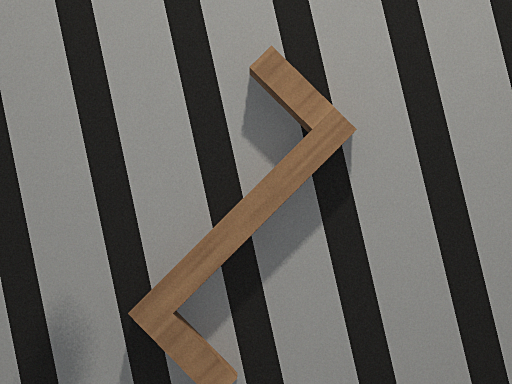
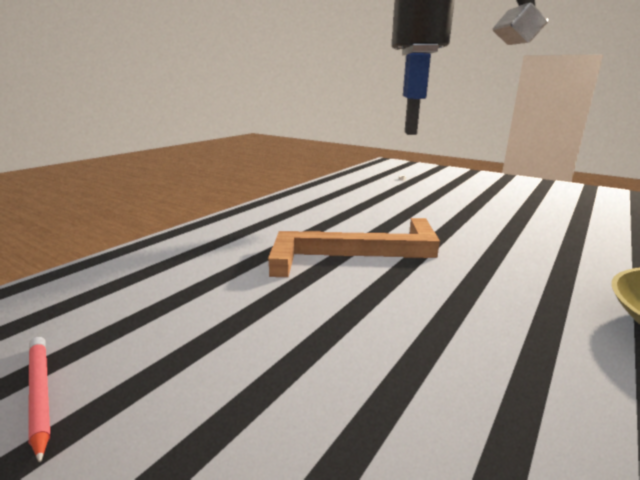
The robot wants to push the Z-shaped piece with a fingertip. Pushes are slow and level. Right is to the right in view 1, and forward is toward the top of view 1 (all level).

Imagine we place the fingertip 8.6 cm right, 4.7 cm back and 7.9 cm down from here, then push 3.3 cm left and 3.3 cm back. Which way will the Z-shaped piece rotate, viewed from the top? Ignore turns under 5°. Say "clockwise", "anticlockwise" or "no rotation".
anticlockwise
